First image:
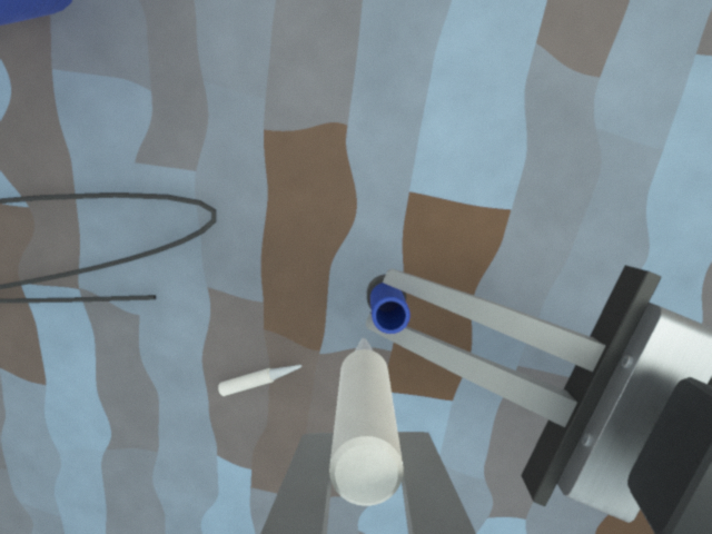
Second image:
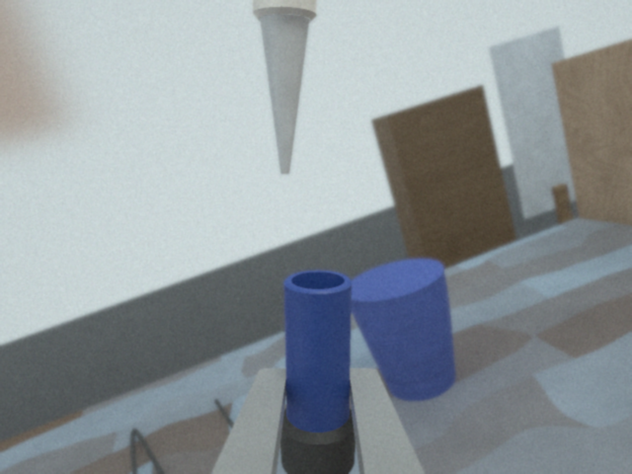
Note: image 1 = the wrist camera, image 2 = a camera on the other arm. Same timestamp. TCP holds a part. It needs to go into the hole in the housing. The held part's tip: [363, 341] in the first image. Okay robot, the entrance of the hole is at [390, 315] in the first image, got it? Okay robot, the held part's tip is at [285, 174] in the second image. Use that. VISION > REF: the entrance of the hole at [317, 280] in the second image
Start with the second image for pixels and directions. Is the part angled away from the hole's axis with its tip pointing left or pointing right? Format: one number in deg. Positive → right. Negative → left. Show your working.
Tip at [285, 174]
30 mm back along its center line: [284, 21]
If it were straight, that would be at [282, 21]
The difference has a component of 2.3 px right
At about 5.07 px/mm, that's 2.3 / 5.07 = 0.5 mm
Its back end leans asin(0.5 / 30) = 1° that way, so its tip points left
Answer: -1

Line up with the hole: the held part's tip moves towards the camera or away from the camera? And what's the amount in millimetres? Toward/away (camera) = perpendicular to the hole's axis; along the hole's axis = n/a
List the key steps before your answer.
The second image: tip at [285, 174], hole at [317, 280]
The first image: tip at [363, 341], hole at [390, 315]
Let g be the gap along the axis, d the offset away from the second image's camera, and s the offset to the right in the second image
s ≈ -6.7 mm
In the second image it looks 22.6 mm out along the axis: 0.95 g + 0.33 d + 0.01 s = 22.6
In the first image it looks -10.6 mm across the axis (right is positive): -0.83 d + 0.56 s = -10.6
Solving: g = 21.0 mm, d = 8.3 mm
Answer: towards, 8.3 mm

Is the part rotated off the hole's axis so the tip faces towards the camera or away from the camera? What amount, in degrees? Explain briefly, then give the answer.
If it were straight, the part would be seen about 84° from end-on
It's seen about 84° from end-on
Its back end leans 84 - 84 = 0°
Answer: 0°

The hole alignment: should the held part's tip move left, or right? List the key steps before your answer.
Tip at [285, 174], hole at [317, 280]
Gap along the axis ≈ 21.1 mm
Pushed straight in, it lands at [286, 268]
Its miss has a component of 31.1 px left
Scale that way ≈ 4.63 px/mm
Offset = 31.1 / 4.63 = 6.7 mm
Answer: right
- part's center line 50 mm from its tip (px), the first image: [364, 398]
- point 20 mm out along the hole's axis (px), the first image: [394, 330]
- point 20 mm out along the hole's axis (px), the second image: [317, 183]
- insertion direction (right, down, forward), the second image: [0.00, 0.97, 0.25]
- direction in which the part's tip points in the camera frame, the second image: [-0.01, 0.97, 0.24]
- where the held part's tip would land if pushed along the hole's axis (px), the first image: [363, 324]

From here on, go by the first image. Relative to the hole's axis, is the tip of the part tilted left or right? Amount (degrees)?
0°
